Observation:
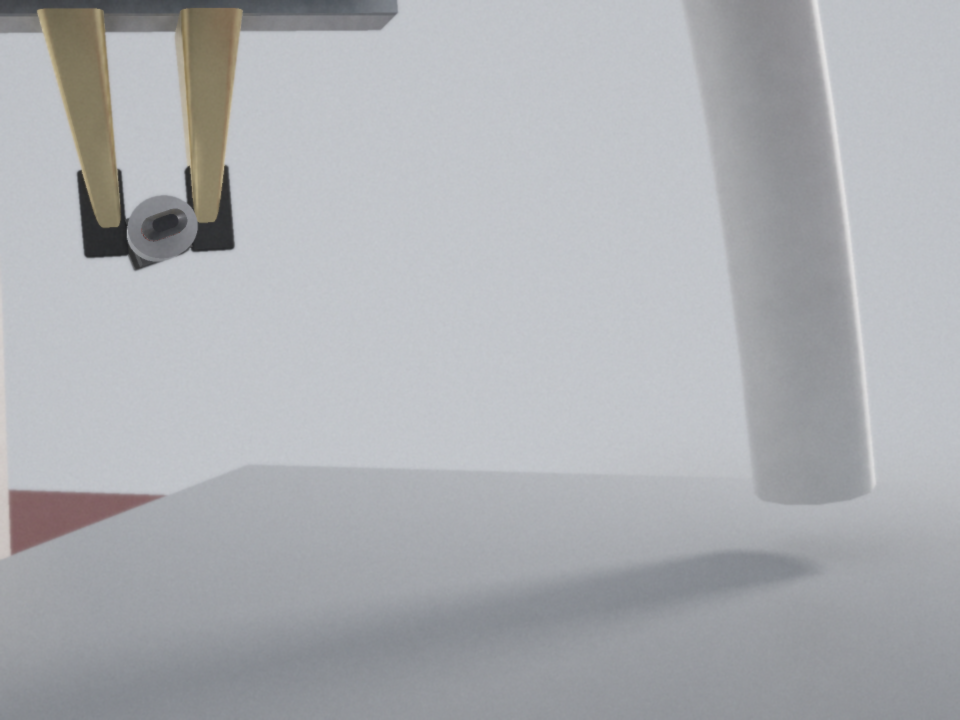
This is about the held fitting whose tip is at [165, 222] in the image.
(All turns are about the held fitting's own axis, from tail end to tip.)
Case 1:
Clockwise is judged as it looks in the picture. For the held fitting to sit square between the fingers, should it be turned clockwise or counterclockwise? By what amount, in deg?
clockwise, 16.5°
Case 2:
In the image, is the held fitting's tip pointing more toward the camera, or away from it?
toward
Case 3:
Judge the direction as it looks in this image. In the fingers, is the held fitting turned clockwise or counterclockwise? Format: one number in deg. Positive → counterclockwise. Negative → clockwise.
16.5
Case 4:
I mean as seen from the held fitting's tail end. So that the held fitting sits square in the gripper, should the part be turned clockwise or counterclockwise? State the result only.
counterclockwise
